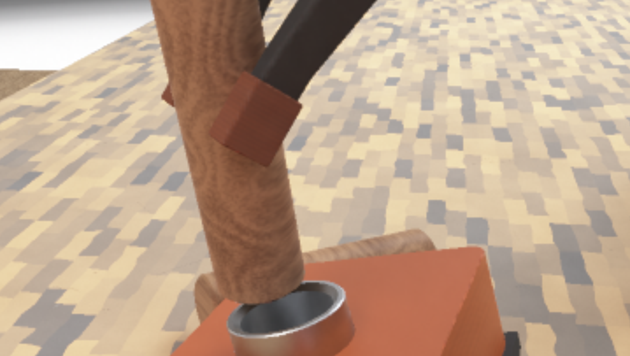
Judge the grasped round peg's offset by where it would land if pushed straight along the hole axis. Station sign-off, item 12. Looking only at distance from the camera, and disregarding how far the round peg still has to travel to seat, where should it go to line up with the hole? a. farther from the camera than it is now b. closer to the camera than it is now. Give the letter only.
b
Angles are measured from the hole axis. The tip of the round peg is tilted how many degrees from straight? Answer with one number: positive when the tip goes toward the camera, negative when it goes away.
-13°
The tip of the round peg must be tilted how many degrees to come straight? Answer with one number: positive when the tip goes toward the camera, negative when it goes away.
+13°
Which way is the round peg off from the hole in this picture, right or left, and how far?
Left, 4.6 mm
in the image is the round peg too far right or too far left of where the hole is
too far left
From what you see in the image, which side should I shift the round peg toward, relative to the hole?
The right
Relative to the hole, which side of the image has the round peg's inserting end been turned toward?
Left
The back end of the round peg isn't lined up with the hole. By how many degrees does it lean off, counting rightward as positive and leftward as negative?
+5°
